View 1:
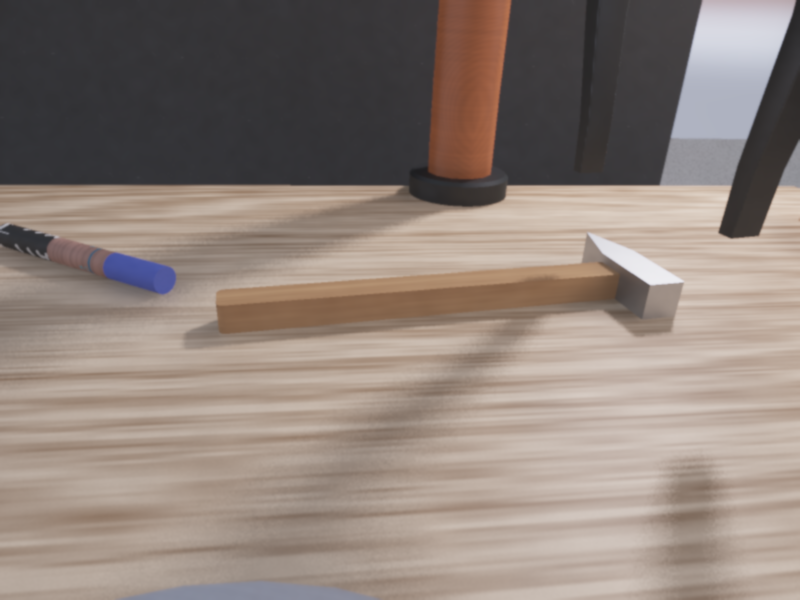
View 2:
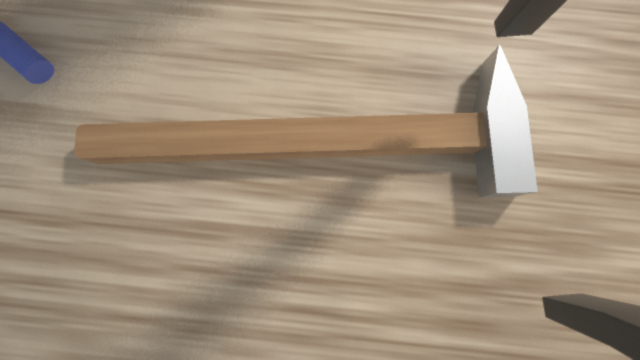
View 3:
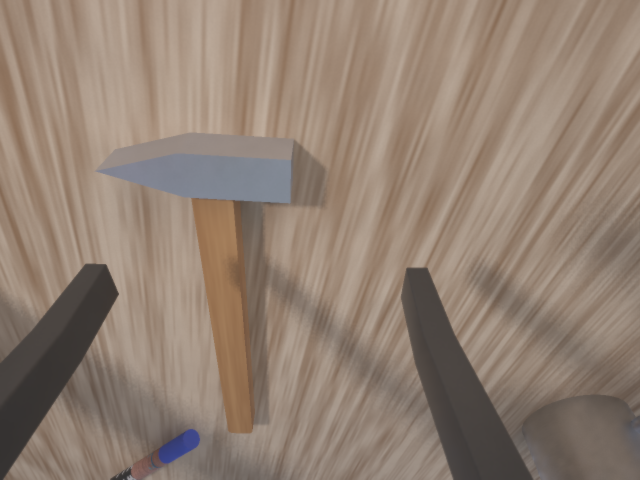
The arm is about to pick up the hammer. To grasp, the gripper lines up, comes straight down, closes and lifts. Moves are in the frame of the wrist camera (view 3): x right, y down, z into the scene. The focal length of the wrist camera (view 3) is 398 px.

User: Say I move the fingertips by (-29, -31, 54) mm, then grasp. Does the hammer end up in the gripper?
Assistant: Yes.

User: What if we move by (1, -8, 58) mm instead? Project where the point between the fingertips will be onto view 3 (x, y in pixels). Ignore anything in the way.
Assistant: (277, 254)

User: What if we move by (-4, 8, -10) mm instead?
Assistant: (243, 309)

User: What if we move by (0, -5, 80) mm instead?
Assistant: (280, 257)

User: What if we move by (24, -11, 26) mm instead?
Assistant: (323, 249)
